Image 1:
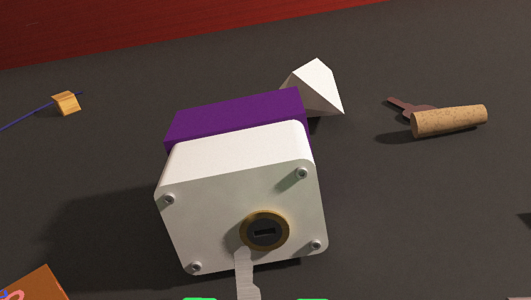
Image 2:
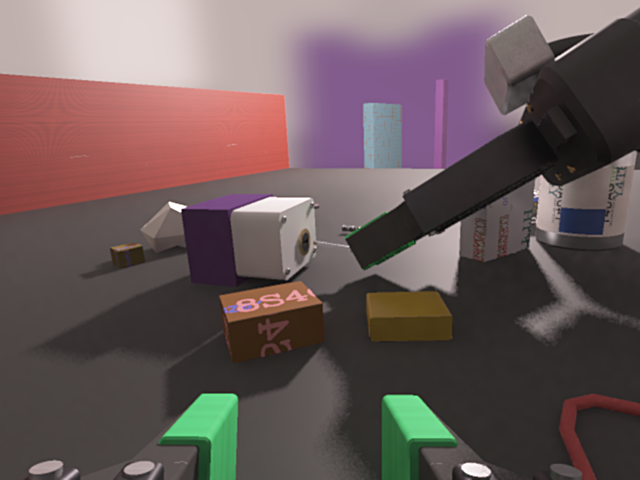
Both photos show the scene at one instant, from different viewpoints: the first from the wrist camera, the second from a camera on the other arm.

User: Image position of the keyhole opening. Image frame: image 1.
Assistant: (264, 232)
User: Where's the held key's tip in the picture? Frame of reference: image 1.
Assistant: (244, 248)
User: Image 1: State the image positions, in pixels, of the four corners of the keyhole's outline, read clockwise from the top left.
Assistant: (252, 231), (274, 227), (276, 233), (254, 237)
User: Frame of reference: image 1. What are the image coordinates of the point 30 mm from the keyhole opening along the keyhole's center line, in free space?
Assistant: (267, 294)
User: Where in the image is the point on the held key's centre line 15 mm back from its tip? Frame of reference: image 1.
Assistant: (248, 283)
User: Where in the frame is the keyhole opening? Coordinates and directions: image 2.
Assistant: (305, 242)
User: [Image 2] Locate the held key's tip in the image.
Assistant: (313, 242)
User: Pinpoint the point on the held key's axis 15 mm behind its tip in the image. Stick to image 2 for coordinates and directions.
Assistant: (334, 246)
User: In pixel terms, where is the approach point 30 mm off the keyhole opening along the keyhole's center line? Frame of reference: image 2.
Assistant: (346, 243)
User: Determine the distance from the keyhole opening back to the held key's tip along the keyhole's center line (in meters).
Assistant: 0.0092
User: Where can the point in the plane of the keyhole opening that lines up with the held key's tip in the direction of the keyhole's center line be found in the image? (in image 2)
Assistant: (301, 242)
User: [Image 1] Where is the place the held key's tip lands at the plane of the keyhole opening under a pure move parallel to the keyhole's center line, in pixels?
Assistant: (244, 231)
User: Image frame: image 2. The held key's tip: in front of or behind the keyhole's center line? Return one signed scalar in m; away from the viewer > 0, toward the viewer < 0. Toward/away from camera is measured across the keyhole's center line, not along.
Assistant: -0.0077
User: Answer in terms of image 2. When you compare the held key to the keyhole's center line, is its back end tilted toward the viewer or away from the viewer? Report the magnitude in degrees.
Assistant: 6° away
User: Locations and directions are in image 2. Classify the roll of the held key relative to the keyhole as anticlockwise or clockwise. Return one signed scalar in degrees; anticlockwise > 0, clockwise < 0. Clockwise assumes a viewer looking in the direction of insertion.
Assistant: -13
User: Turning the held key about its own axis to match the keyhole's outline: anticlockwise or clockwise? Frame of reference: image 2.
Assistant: Anticlockwise
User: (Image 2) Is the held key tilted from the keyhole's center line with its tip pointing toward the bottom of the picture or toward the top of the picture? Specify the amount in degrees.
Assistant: 6° up
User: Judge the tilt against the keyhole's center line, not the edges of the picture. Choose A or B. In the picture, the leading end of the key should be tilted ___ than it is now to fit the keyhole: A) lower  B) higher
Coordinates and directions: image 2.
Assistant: A
